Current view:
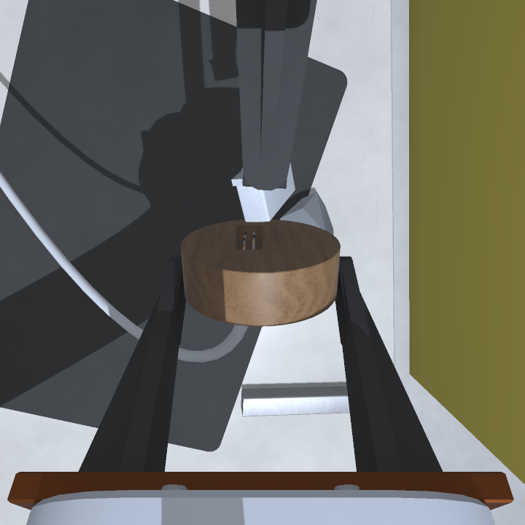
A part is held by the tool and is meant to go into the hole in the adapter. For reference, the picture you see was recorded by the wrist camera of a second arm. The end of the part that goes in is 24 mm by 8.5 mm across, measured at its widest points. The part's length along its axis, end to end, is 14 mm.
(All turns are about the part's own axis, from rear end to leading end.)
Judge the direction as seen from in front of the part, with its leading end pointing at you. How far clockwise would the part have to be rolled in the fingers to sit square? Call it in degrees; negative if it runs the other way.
+25
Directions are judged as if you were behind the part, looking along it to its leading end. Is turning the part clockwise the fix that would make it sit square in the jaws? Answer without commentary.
no
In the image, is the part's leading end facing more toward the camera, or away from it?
away
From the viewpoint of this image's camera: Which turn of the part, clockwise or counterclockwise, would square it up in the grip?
counterclockwise
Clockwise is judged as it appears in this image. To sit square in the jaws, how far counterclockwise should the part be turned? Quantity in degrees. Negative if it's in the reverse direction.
+25
